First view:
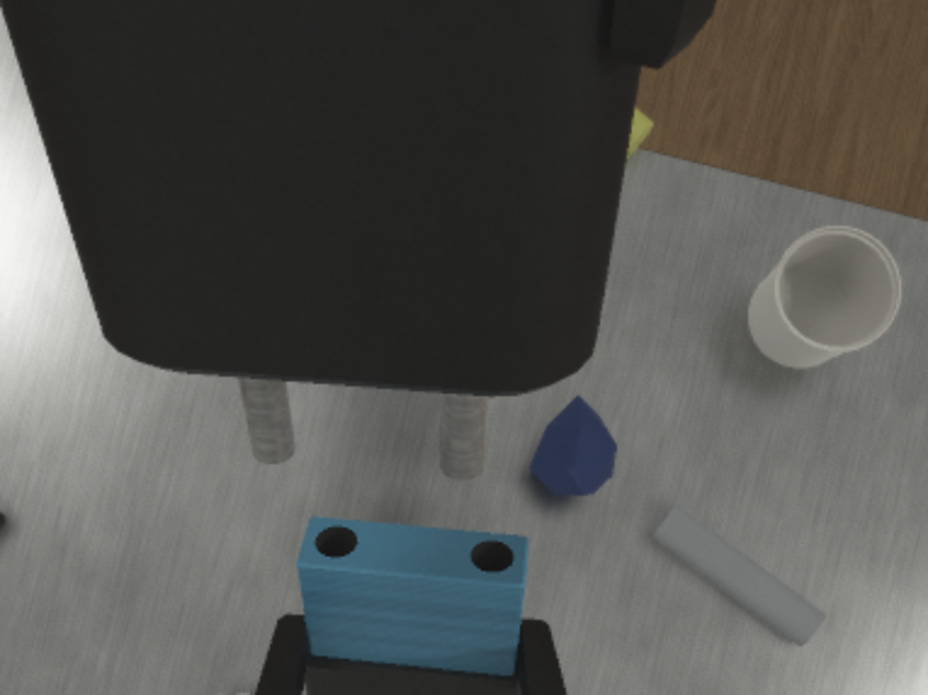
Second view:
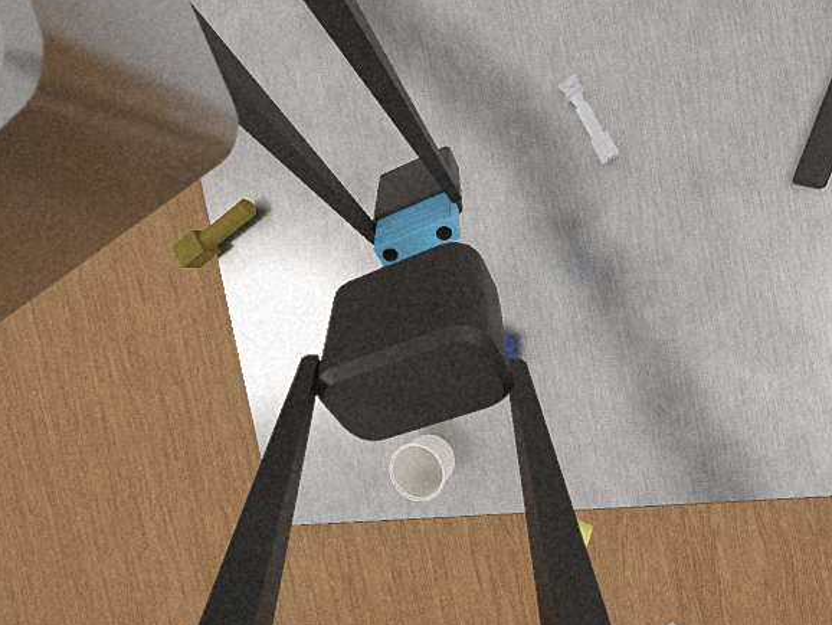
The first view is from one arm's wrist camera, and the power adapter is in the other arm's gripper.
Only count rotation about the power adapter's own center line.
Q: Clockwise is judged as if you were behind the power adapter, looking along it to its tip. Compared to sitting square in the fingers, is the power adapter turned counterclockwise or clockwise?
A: counterclockwise
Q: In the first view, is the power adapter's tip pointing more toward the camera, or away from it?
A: away
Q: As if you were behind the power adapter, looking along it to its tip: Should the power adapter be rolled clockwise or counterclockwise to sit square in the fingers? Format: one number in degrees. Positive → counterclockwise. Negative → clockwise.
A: -27
